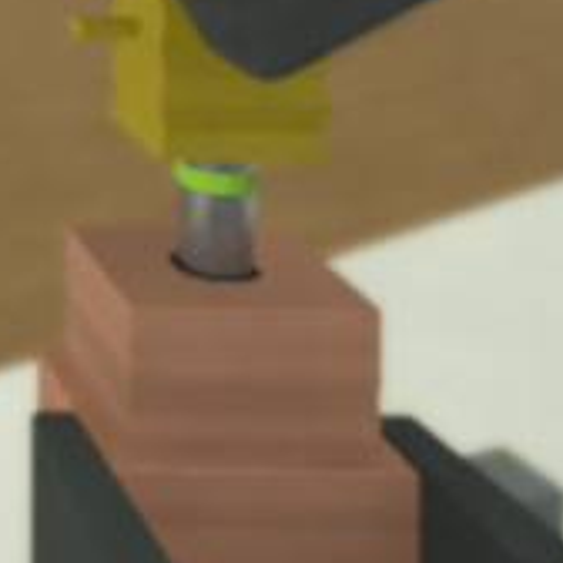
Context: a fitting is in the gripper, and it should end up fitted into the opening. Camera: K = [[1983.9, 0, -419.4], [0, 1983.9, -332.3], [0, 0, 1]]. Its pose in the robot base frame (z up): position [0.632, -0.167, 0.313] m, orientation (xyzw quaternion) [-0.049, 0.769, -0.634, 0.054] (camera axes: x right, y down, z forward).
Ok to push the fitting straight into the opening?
Yes. It's lined up and straight, so guide it straight in.
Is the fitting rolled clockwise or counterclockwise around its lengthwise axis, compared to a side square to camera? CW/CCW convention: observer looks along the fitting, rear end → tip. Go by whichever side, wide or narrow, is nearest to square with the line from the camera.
Counterclockwise
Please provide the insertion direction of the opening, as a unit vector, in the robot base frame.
[0.00, 0.18, -0.98]
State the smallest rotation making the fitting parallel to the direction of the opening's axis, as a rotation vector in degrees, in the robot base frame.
[0, 0, 0]
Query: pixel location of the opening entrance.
(214, 264)
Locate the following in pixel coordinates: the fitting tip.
(214, 262)
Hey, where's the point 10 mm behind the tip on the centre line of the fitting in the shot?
(215, 91)
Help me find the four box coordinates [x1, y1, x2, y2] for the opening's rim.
[168, 248, 261, 281]
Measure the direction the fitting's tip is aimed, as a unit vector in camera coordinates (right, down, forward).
[-0.01, 1.00, 0.01]
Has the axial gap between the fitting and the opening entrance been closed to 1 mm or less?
Yes
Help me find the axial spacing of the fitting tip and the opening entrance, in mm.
0.2
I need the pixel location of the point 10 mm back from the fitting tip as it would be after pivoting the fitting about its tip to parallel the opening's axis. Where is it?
(215, 91)
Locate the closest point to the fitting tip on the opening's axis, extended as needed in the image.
(214, 262)
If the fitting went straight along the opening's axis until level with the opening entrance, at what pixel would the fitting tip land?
(214, 264)
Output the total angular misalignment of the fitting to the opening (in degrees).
0
